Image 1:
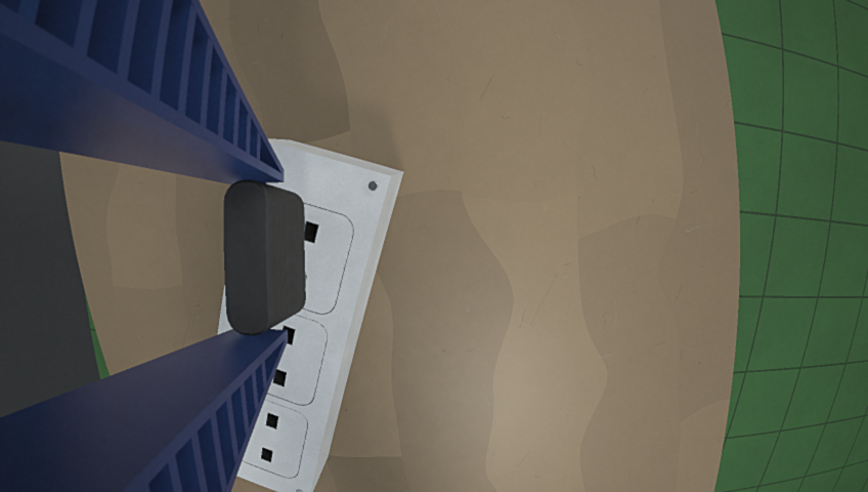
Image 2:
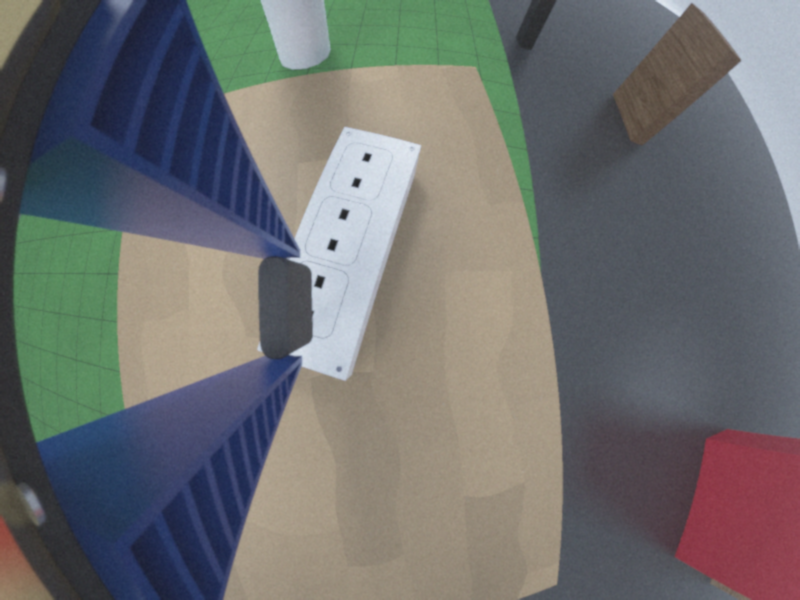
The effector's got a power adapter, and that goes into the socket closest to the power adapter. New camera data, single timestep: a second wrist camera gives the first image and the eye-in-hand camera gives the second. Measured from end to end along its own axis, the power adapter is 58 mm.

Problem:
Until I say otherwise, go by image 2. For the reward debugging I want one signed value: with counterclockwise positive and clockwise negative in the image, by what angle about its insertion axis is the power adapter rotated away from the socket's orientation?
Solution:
17°
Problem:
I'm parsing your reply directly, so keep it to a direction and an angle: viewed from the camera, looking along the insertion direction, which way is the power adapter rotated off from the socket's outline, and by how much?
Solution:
counterclockwise 17°
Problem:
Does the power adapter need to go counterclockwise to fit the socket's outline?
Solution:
No
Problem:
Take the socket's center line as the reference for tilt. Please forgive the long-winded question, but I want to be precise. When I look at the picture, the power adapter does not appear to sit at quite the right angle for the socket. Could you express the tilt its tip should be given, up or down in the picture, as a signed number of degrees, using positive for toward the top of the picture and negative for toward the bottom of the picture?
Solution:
-10°
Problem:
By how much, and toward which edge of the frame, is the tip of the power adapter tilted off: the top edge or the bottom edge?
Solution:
10° toward the top edge
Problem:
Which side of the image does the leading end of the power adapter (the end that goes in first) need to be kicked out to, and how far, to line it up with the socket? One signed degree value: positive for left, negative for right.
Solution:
3°
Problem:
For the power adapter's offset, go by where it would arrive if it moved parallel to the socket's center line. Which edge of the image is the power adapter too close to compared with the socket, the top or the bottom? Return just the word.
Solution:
bottom
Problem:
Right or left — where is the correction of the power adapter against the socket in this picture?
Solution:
Right
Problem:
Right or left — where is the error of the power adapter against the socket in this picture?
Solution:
Left
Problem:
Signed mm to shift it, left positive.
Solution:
-1.0 mm
